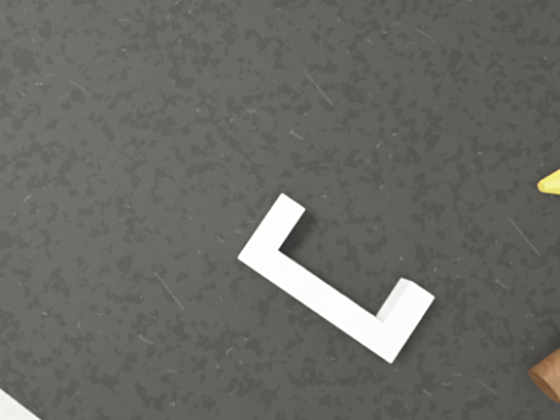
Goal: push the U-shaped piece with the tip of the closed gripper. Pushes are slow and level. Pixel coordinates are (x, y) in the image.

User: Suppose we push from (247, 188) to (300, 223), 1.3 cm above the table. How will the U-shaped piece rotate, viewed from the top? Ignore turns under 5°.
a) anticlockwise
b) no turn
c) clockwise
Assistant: c
